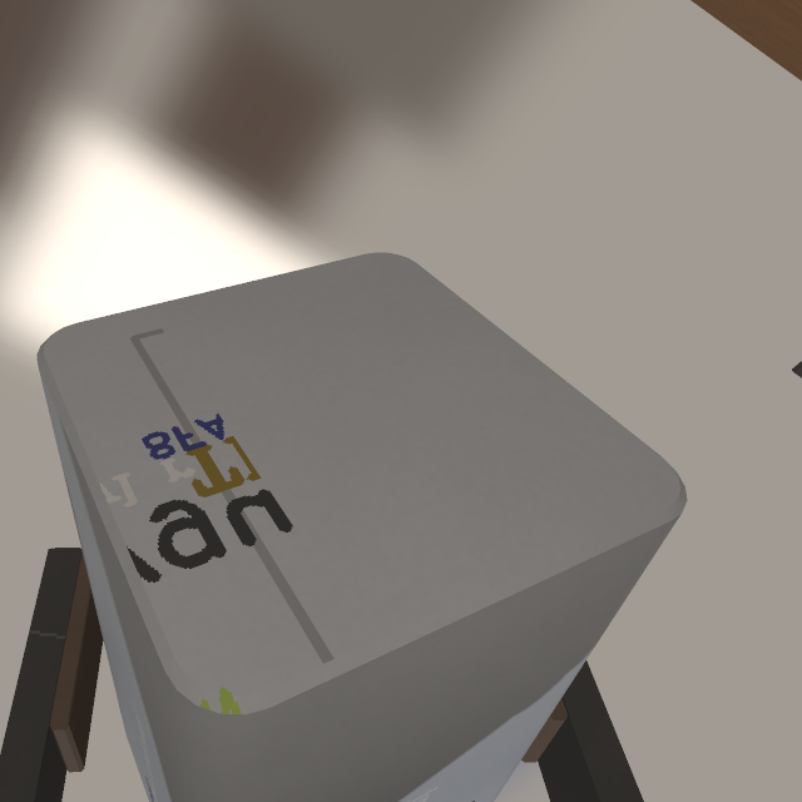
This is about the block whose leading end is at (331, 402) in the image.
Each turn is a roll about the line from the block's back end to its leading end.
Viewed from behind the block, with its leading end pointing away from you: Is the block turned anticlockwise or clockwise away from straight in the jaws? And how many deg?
Clockwise, 24 deg
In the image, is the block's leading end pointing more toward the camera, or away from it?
Toward
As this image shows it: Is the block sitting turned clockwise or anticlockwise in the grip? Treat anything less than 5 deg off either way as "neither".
Anticlockwise
